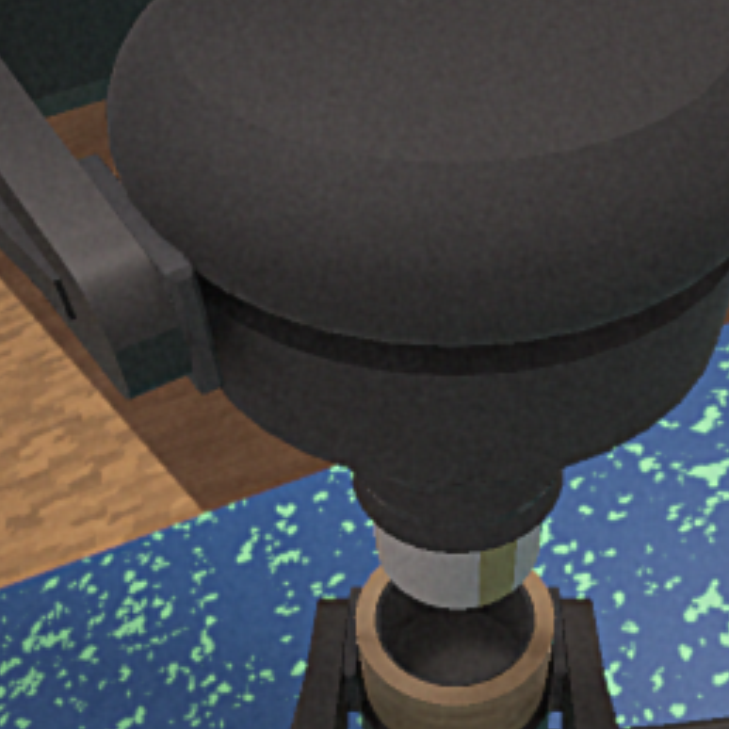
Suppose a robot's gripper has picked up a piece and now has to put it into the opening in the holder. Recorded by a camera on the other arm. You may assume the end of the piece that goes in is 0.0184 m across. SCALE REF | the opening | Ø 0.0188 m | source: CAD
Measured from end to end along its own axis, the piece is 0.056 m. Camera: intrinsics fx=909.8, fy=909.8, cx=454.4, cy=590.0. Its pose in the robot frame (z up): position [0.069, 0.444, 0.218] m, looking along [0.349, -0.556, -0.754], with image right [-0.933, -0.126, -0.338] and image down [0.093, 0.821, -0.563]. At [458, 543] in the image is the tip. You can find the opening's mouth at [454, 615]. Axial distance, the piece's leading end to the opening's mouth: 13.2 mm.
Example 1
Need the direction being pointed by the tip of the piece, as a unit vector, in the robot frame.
[0.34, -0.01, -0.94]
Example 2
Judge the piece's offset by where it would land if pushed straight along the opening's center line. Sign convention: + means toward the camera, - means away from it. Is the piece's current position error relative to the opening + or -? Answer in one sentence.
The error is -.
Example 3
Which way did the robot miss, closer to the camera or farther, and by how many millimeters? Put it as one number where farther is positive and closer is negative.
+1.2 mm
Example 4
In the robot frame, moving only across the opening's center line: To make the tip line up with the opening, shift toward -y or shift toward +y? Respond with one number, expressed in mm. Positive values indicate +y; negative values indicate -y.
1.3
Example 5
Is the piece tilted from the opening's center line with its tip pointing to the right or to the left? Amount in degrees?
Right, 0.4°
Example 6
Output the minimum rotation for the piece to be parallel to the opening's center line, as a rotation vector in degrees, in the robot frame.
[0, 0, 0]
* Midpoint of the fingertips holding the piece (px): [502, 212]
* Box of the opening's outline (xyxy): [379, 555, 530, 681]
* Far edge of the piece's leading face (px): [458, 485]
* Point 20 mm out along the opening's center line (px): [454, 514]
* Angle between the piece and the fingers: 90.0°
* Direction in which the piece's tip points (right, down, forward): [0.01, 0.56, 0.83]
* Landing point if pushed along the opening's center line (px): [457, 607]
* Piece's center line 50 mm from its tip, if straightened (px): [460, 97]
